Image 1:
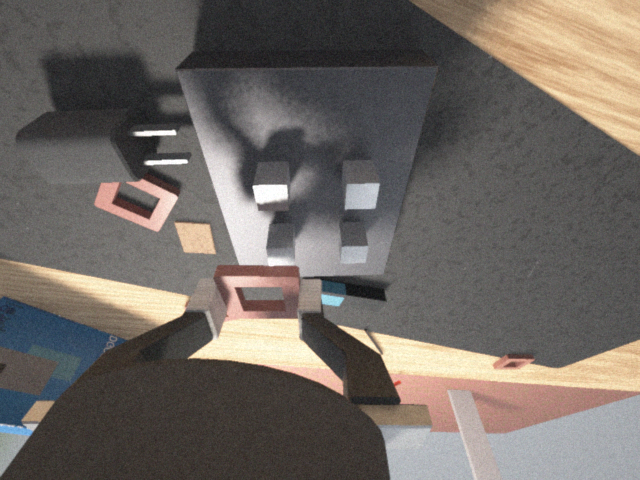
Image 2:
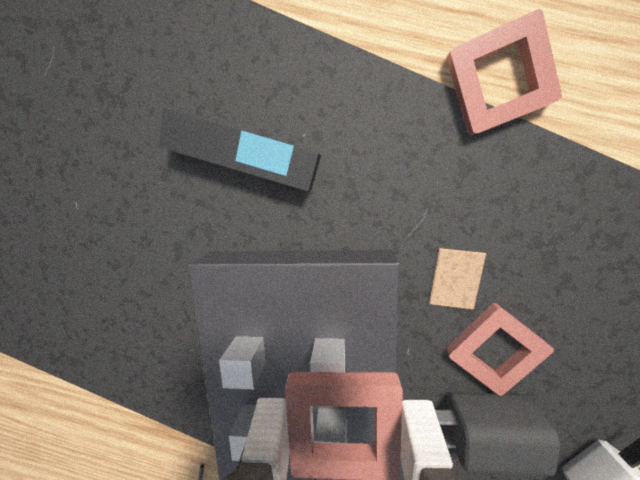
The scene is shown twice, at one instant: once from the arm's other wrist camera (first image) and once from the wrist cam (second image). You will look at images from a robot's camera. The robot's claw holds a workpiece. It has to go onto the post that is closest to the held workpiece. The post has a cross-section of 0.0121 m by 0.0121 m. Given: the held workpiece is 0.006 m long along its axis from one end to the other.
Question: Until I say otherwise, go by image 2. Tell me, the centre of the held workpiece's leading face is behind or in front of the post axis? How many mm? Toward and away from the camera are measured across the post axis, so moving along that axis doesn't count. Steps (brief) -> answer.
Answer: Image 2: leading end at (343, 417), post at (327, 378)
Image 1: leading end at (263, 288), post at (280, 256)
Let g be the gap along the axis, d the offset away from image 2's camera, and s the offset to the right in image 2
s ≈ 6.2 mm
In image 2 it looks 10.2 mm out along the axis: 0.62 g + 0.78 d - 0.03 s = 10.2
In image 1 it looks 13.8 mm out along the axis: 0.77 g - 0.64 d + 0.04 s = 13.8
Solving: g = 17.3 mm, d = -0.4 mm
Answer: in front, 0.4 mm
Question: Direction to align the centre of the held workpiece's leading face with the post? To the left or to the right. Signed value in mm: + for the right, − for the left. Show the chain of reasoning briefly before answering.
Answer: Leading end at (343, 417), post at (327, 378)
Gap along the axis ≈ 17.3 mm
Pushed straight on, it lands at (344, 378)
Its miss has a component of 17.2 px to the right
Scale that way ≈ 2.77 px/mm
Offset = 17.2 / 2.77 = 6.2 mm
Answer: -6.2
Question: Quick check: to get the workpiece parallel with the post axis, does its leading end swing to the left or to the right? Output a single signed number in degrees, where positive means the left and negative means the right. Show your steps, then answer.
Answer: Leading end at (343, 417)
10 mm back along its center line: (344, 448)
If it were straight, that would be at (342, 448)
The difference has a component of 1.5 px to the right
At about 3.74 px/mm, that's 1.5 / 3.74 = 0.4 mm
Its back end leans asin(0.4 / 10) = 2° that way, so its leading end points to the left
Answer: -2
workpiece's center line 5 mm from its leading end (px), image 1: (261, 298)
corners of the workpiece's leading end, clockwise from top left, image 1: (216, 264), (299, 265), (302, 308), (234, 307)
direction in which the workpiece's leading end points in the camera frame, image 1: [0.01, -0.73, 0.69]
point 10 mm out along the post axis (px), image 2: (325, 398)
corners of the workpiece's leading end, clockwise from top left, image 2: (288, 371), (398, 372), (396, 462), (294, 459)
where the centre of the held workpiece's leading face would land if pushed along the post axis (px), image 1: (267, 257)
